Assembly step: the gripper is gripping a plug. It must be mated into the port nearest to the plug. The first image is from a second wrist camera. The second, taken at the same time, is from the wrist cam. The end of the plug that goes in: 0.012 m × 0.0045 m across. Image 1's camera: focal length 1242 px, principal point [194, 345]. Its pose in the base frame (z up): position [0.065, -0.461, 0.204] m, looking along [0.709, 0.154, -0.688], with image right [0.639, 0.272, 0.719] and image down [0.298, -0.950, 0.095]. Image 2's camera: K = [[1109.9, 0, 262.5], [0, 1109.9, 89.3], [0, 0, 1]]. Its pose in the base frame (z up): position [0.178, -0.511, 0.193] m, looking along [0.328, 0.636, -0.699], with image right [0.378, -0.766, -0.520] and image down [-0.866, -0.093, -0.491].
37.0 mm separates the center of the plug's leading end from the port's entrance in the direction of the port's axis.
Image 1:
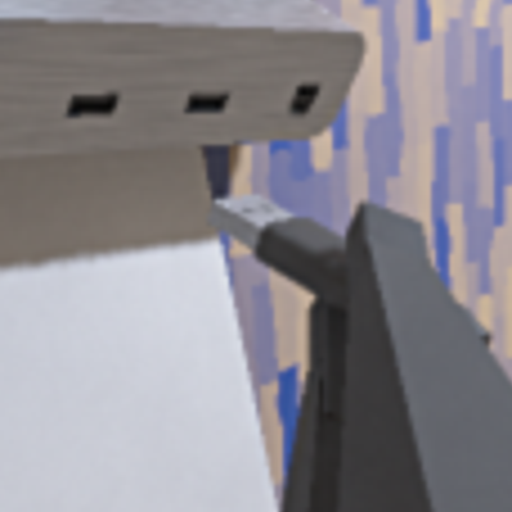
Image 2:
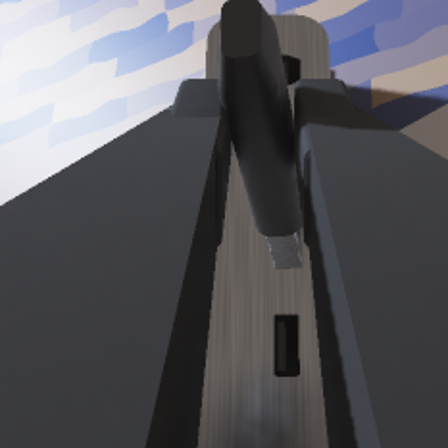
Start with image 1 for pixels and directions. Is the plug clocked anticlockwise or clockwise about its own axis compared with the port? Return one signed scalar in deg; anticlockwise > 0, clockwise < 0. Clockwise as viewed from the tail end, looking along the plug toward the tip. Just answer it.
0

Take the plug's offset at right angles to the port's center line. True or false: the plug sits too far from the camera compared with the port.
True

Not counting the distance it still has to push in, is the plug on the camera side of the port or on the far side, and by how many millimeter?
On the far side, 2.8 mm.

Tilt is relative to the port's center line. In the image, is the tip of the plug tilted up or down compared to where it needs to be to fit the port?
down
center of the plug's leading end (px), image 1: [231, 207]
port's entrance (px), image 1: [93, 105]
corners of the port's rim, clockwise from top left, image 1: [72, 94], [120, 93], [113, 115], [64, 117]
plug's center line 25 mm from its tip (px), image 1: [338, 271]
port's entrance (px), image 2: [286, 344]
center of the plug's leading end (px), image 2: [288, 236]
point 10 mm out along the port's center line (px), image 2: [287, 323]
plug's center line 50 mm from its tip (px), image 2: [243, 40]
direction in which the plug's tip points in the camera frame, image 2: [0.13, 0.60, 0.79]
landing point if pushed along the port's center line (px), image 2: [284, 327]
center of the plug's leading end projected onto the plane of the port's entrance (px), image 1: [106, 103]

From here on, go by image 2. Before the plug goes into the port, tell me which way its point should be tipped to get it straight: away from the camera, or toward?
Away

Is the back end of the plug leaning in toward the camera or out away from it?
away
